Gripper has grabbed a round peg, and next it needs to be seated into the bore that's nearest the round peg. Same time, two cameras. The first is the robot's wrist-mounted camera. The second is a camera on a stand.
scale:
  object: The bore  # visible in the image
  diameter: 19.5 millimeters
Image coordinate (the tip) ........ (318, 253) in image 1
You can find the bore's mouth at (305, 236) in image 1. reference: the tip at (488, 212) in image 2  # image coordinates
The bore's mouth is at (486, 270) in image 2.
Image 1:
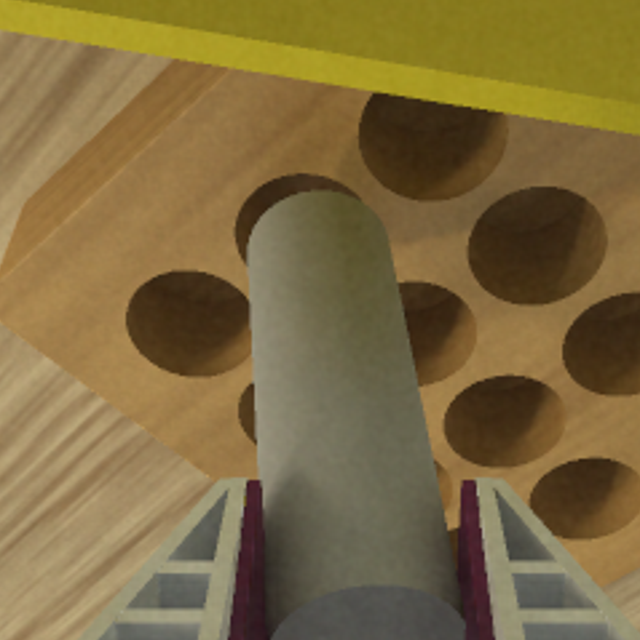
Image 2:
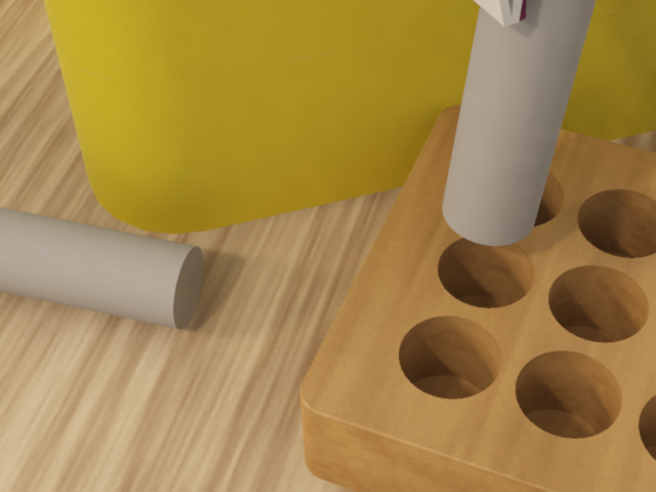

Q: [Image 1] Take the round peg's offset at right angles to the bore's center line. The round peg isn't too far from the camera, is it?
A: No, it isn't.
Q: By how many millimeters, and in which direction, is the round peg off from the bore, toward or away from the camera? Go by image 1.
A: 4.8 mm toward the camera
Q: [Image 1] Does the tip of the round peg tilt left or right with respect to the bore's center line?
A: left
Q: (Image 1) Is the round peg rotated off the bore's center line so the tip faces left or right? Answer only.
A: left
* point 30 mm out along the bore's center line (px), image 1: (296, 371)
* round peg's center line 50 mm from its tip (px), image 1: (353, 530)
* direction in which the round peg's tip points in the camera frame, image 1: [-0.09, -0.69, 0.71]
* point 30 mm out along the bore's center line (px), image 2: (499, 163)
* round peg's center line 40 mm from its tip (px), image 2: (527, 45)
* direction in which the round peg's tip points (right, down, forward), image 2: [-0.06, 0.69, 0.72]
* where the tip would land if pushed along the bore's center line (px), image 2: (483, 250)
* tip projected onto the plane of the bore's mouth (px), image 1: (321, 207)
